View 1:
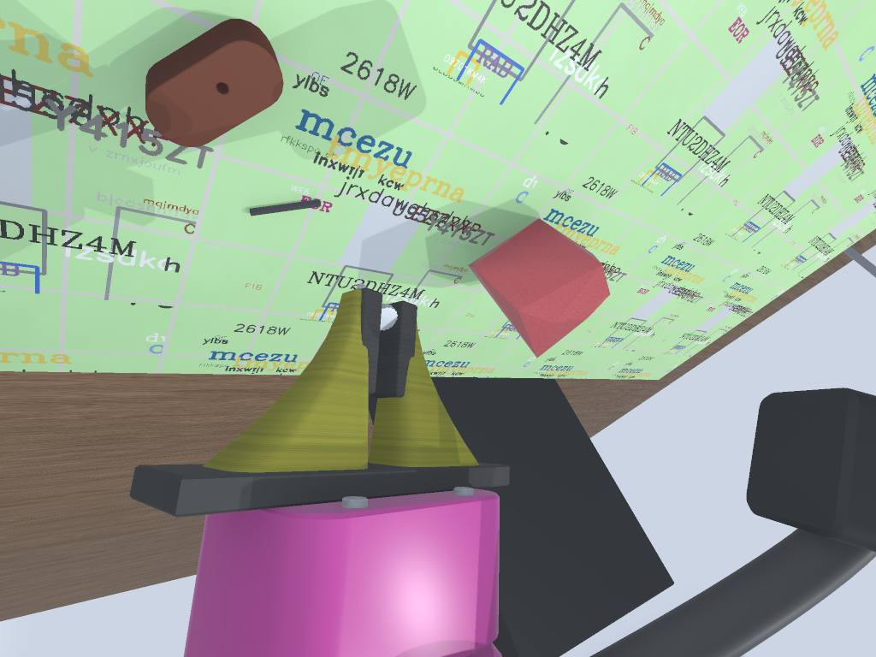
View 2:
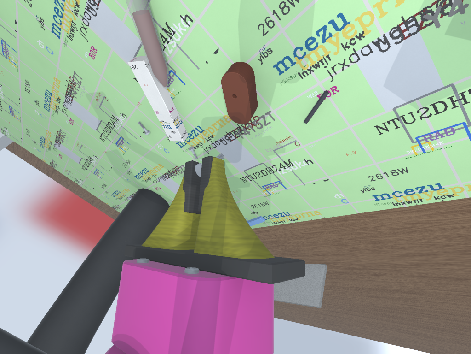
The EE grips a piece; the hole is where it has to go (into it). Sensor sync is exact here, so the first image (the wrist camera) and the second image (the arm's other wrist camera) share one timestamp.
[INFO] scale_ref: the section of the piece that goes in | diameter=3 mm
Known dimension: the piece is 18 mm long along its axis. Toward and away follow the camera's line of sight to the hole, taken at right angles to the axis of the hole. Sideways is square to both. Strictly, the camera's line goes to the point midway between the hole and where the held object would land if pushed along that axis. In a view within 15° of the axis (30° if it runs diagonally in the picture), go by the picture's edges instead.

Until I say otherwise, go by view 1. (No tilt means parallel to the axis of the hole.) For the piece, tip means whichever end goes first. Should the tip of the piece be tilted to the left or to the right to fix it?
The tip should be tilted to the right.
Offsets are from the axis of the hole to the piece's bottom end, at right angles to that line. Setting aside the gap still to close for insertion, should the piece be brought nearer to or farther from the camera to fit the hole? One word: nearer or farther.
nearer
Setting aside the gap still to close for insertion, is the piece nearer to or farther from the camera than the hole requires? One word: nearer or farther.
farther
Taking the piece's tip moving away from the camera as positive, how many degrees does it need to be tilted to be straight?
-17°
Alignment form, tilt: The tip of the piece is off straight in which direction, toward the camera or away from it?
The tip is off straight by 17° away from the camera.
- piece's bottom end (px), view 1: x=360, y=288
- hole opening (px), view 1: x=222, y=88
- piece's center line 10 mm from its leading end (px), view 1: x=373, y=304
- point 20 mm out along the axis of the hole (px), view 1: x=227, y=119
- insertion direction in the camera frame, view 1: [-0.35, -0.77, 0.53]
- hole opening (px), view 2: x=234, y=96
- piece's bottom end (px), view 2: x=222, y=155
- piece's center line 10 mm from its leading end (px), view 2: x=210, y=164
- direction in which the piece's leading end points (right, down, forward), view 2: [0.58, -0.49, 0.66]
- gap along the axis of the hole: 82 mm
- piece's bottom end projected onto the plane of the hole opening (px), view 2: x=266, y=80
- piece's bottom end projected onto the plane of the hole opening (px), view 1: x=307, y=135
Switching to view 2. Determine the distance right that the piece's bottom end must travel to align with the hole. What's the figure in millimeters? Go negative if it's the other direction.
-14
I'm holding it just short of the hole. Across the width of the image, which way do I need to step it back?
To the left.
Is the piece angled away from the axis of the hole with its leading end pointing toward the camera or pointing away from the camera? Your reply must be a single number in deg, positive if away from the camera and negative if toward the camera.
5
